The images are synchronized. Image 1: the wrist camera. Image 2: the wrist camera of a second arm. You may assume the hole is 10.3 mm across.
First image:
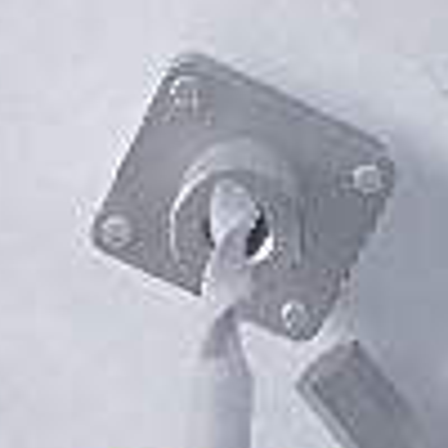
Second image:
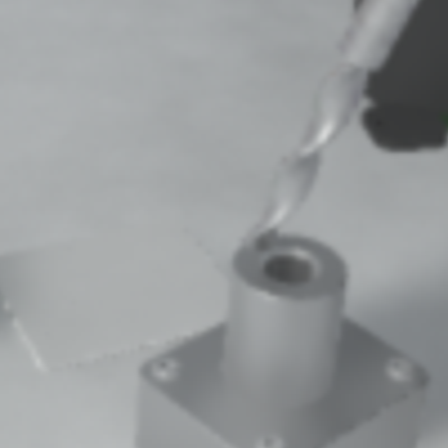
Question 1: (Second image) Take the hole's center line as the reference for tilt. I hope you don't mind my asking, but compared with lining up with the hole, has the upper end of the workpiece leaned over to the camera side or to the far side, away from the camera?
Camera side
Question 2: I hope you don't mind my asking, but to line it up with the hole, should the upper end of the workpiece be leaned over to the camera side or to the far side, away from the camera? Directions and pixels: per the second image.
Far side
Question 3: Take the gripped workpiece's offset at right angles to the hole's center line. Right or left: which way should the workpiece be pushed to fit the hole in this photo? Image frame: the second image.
It should be pushed to the right.
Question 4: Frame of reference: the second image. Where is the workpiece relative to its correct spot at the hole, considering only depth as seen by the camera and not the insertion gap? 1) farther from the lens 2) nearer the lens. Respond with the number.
1
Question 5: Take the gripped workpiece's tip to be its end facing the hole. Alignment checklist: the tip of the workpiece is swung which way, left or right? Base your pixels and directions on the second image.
left
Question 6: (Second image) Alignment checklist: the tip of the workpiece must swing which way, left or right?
right
